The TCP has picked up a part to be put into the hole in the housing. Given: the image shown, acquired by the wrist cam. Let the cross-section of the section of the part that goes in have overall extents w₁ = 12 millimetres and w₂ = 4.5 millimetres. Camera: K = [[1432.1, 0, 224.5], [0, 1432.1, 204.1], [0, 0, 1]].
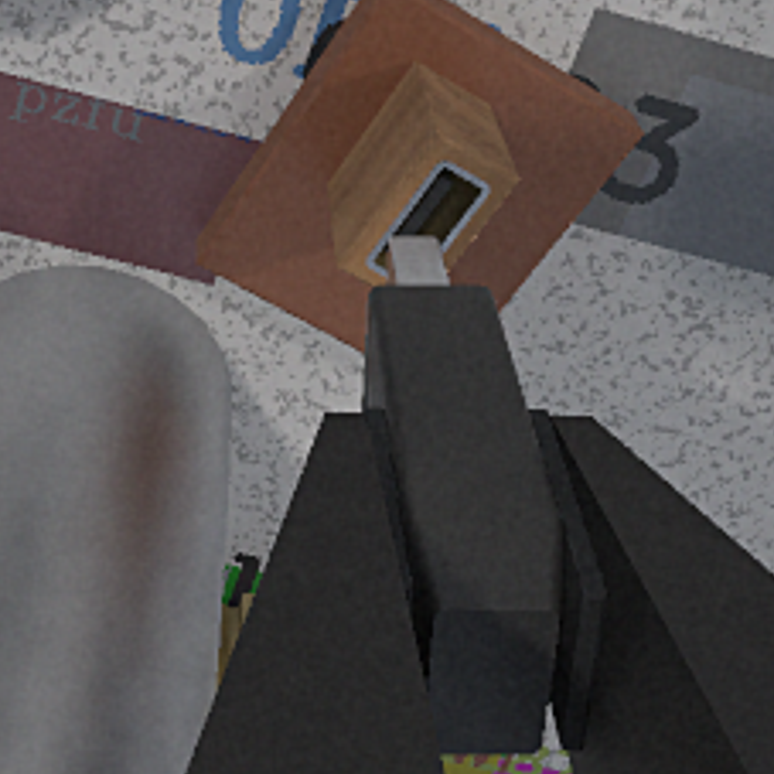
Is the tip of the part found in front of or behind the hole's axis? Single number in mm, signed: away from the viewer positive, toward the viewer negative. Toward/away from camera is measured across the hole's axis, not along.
2
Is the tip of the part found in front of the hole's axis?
no
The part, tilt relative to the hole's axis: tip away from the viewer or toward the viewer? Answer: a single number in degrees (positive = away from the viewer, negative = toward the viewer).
0
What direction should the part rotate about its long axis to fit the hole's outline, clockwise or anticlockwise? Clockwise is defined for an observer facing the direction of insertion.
clockwise
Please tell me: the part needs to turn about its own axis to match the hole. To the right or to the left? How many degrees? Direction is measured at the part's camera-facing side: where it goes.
right, 31°
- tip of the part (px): [409, 293]
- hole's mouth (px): [427, 226]
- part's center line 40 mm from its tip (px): [470, 593]
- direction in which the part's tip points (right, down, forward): [0.01, -0.45, 0.89]
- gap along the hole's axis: 9 mm
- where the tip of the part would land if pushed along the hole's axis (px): [400, 248]
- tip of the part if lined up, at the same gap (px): [438, 270]
